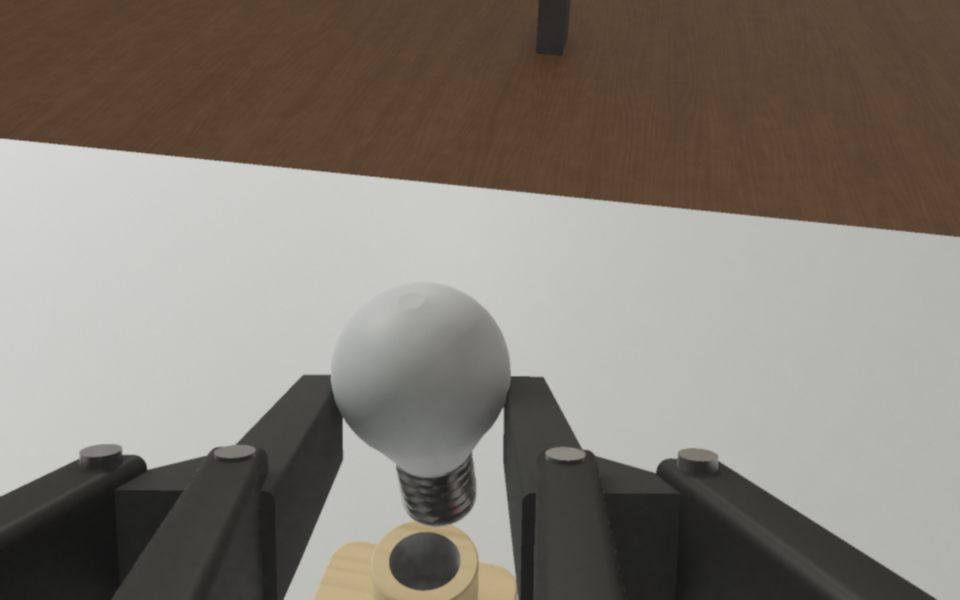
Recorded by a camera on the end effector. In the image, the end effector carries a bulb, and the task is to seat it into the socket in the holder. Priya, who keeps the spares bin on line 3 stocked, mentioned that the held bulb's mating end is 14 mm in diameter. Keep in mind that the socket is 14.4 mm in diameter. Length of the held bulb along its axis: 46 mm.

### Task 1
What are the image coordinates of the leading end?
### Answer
(439, 498)
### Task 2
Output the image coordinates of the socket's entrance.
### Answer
(424, 560)
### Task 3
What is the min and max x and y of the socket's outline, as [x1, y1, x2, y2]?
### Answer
[389, 532, 460, 590]
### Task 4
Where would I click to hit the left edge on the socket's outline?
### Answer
(388, 561)
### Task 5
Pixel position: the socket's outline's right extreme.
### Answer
(460, 558)
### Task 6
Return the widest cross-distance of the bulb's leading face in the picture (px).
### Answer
74 px
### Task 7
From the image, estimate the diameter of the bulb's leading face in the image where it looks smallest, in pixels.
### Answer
57 px
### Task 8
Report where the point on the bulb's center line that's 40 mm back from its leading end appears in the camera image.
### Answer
(415, 328)
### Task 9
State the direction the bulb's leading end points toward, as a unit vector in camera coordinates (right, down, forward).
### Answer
[0.07, 0.79, 0.60]
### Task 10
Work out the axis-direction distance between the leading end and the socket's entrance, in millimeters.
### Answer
22.6 mm
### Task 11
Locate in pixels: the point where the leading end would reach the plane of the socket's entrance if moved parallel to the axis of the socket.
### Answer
(441, 576)
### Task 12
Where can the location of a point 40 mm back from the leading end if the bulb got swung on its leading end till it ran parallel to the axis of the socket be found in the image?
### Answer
(437, 324)
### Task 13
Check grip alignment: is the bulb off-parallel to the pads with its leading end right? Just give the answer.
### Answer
yes
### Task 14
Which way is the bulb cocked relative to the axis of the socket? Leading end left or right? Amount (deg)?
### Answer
right, 5°
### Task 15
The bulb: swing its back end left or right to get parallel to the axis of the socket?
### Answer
right
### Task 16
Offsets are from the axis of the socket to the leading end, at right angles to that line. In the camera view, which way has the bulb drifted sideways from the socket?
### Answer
To the right
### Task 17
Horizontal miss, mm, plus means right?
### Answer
3.1 mm
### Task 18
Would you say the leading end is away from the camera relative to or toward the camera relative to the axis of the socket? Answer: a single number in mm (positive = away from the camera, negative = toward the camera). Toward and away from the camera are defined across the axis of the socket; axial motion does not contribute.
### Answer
-4.1
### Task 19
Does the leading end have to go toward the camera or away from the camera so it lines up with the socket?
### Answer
away
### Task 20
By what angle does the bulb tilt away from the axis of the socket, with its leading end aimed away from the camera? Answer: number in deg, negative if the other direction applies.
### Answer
1
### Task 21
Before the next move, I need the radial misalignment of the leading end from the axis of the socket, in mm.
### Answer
5.1 mm
